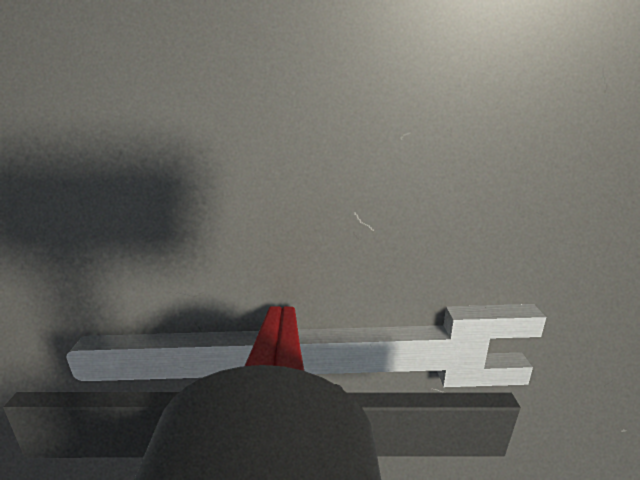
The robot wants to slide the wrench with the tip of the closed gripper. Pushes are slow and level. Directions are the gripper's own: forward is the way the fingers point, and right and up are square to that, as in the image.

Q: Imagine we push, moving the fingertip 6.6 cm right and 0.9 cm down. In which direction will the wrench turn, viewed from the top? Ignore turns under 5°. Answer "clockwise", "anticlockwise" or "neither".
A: neither

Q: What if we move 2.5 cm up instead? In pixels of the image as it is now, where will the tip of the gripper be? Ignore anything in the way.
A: [281, 255]
